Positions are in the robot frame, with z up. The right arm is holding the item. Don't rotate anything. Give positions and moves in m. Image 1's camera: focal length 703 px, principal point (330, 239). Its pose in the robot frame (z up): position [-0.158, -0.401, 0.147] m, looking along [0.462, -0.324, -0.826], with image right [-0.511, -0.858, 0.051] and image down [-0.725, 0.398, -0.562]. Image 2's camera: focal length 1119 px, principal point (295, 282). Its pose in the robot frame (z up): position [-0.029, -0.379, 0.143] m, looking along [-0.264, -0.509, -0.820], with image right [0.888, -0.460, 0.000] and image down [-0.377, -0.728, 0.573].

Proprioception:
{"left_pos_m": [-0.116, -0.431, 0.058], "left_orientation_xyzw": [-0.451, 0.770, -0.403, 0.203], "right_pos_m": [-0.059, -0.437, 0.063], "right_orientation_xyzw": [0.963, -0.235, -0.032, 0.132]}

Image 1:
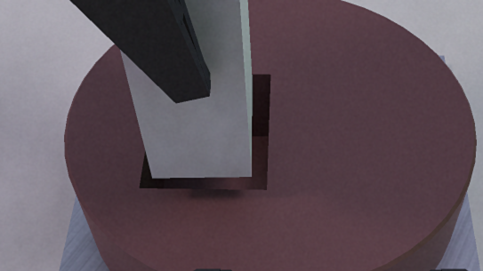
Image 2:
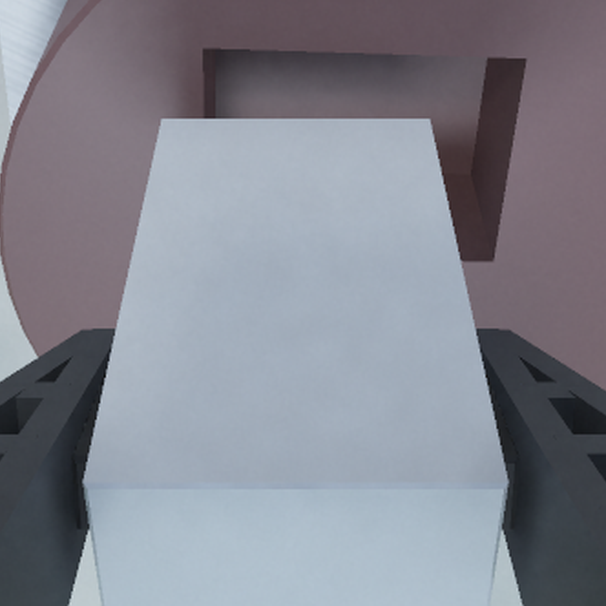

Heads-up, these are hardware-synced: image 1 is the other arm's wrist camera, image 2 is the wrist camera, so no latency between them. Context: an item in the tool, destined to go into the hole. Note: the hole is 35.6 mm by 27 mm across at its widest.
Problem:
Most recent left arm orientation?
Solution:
[-0.451, 0.770, -0.403, 0.203]
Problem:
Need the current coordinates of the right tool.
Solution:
[-0.059, -0.437, 0.063]
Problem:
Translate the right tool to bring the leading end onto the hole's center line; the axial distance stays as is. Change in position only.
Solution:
[0.006, -0.003, 0.000]
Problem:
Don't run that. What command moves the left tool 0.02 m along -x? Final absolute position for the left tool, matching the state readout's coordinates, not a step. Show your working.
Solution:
Now at [-0.116, -0.431, 0.058]
Move by [-0.020, 0.000, 0.000]
x: -0.116 - 0.020 = -0.136
y: -0.431 + 0.000 = -0.431
z: 0.058 + 0.000 = 0.058
=> [-0.136, -0.431, 0.058]
